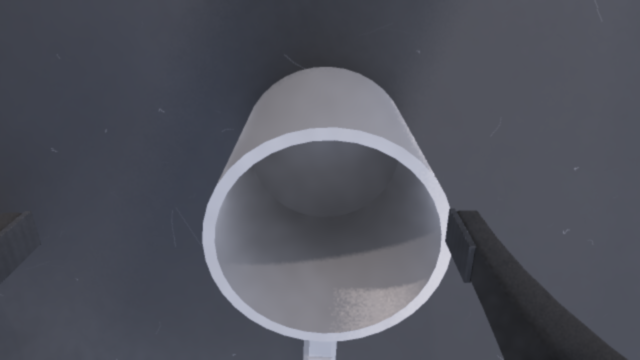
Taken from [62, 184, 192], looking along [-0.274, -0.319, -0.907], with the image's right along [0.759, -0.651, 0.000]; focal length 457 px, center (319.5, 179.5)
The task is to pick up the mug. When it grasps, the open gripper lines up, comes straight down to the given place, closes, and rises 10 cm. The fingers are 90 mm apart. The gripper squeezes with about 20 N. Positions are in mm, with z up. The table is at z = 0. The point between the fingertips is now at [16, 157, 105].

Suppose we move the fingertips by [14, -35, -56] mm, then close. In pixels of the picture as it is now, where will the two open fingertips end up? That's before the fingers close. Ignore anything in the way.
[236, 188] and [495, 186]

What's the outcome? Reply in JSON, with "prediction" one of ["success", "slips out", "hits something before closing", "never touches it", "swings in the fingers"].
{"prediction": "hits something before closing"}

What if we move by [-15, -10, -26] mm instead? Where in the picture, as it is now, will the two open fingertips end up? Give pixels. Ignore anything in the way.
[85, 232] and [398, 231]

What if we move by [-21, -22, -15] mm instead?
[91, 291] and [414, 289]
